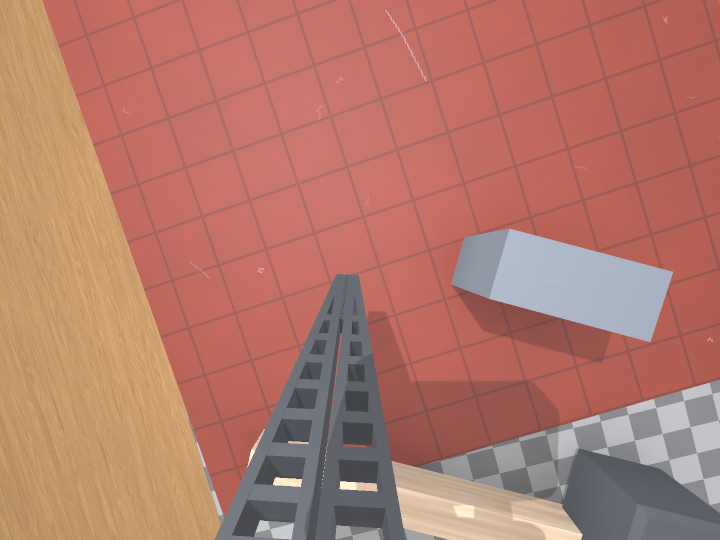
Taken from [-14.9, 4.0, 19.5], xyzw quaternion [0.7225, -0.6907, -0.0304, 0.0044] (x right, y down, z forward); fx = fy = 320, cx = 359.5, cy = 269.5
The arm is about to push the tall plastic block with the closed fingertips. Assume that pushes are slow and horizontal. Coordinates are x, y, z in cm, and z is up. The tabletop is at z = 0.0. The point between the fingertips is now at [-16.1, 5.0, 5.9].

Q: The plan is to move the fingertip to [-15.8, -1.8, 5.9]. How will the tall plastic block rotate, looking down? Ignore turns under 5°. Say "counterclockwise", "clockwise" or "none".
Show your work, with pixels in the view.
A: The push goes from [347, 281] to [508, 282].
In the view, it goes mostly right.
The center of mass is at [539, 279]. Projected to the push's height, it's at [572, 284].
The push's line passes through the center of mass.
Pushing right, through the center of mass, slides it with almost no turn.
Answer: none
